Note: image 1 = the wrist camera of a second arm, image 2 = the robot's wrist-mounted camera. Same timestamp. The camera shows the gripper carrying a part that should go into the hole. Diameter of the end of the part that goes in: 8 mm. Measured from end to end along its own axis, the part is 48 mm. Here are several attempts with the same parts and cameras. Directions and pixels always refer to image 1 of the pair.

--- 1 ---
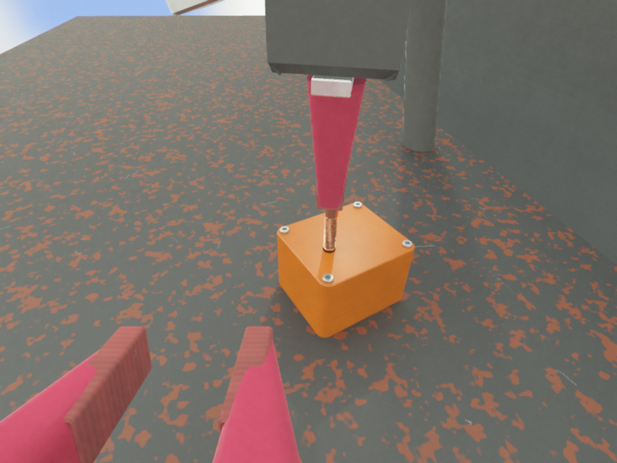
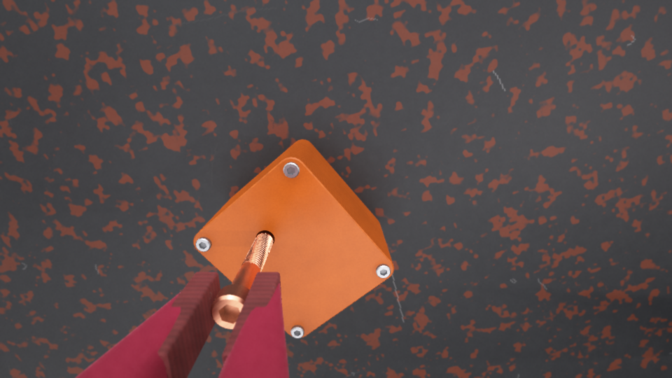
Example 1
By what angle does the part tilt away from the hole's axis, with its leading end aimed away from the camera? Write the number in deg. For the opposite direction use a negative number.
0
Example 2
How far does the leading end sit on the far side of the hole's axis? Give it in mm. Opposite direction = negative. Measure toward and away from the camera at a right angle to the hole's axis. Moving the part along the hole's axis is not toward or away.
0
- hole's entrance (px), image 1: (329, 248)
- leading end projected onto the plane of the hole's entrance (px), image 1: (329, 248)
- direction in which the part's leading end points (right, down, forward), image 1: [-0.02, 0.79, 0.61]
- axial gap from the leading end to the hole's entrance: 2 mm

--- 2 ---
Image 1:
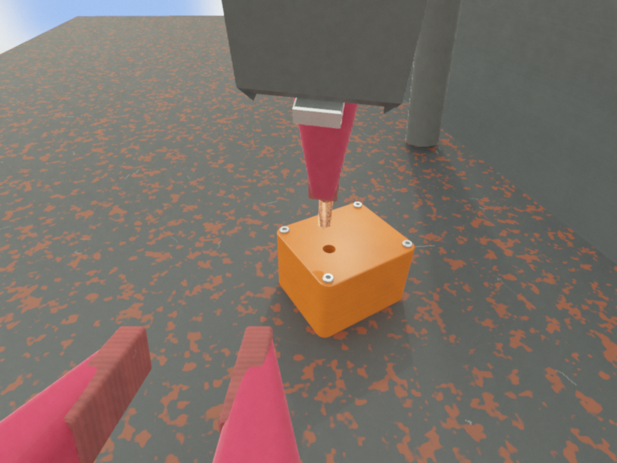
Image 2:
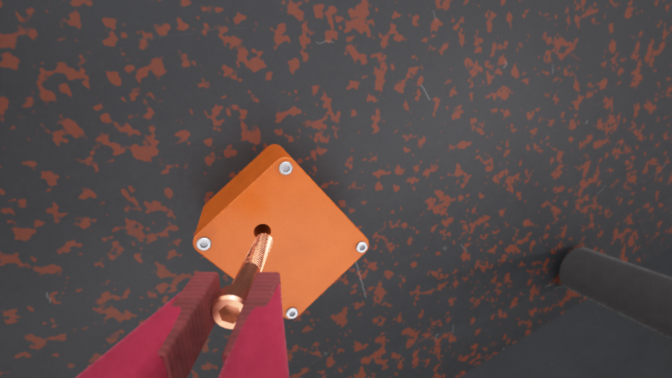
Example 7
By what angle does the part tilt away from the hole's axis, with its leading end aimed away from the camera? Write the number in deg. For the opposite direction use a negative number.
17
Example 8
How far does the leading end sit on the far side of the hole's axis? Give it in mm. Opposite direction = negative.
0
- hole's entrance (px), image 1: (329, 248)
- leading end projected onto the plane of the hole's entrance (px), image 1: (322, 248)
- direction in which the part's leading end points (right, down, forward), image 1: [-0.01, 0.58, 0.81]
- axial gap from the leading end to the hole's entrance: 20 mm

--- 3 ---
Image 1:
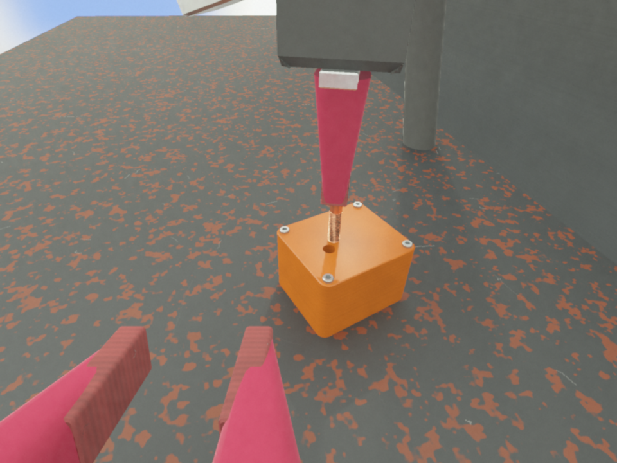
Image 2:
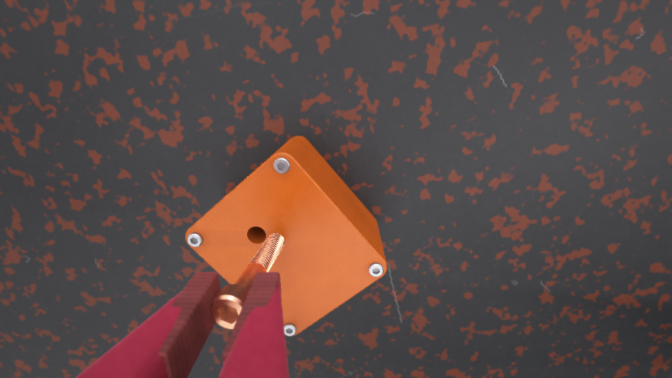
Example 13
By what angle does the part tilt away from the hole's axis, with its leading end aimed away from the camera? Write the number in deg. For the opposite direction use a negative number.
5
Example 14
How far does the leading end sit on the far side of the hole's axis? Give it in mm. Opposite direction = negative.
9
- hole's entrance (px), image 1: (329, 248)
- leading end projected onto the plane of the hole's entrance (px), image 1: (333, 240)
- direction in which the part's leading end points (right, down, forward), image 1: [-0.01, 0.73, 0.68]
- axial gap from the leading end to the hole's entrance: 1 mm

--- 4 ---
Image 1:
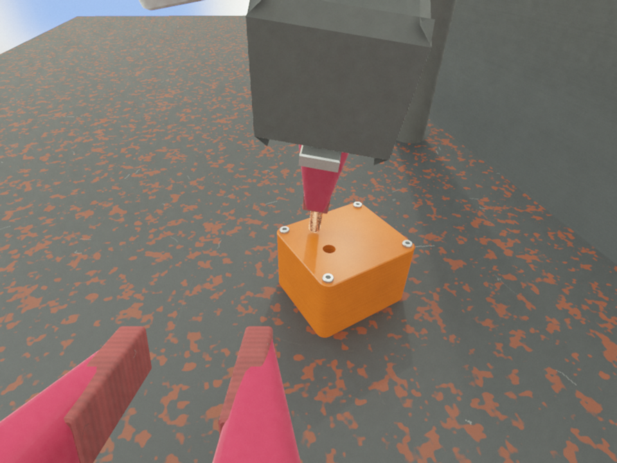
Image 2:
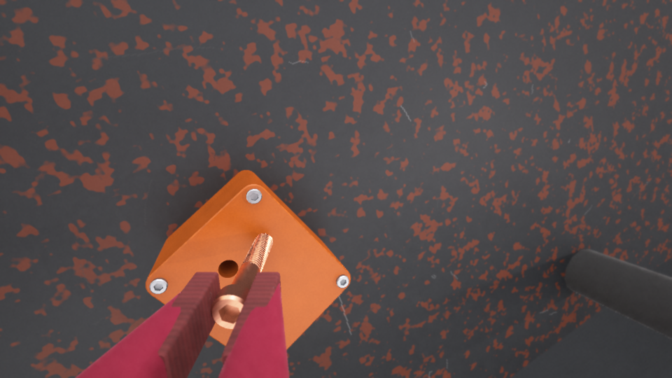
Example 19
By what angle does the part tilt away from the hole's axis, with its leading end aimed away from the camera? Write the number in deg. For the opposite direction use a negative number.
20
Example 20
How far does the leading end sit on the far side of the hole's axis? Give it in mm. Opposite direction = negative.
17
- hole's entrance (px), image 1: (329, 248)
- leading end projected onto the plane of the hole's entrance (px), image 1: (314, 231)
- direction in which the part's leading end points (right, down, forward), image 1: [-0.07, 0.53, 0.84]
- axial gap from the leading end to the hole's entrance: 3 mm
